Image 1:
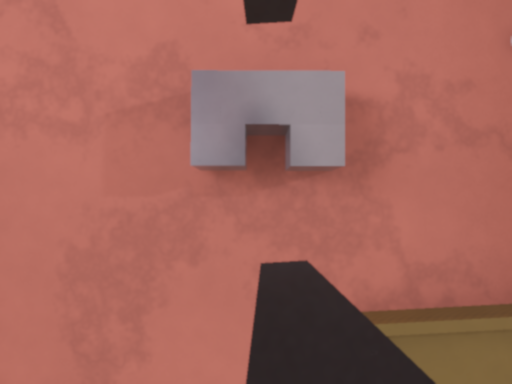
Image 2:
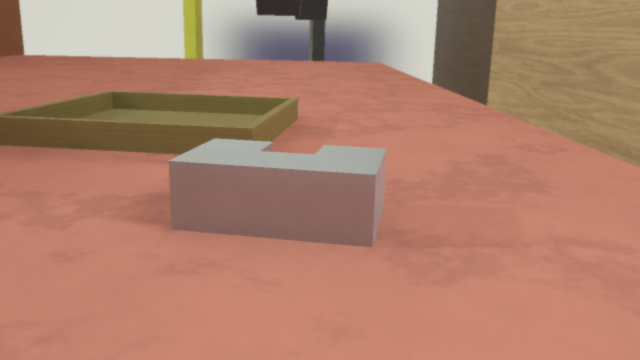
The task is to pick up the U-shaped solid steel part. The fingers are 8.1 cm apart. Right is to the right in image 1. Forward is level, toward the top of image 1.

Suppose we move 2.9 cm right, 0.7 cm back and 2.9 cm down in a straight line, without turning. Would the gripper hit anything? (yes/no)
no
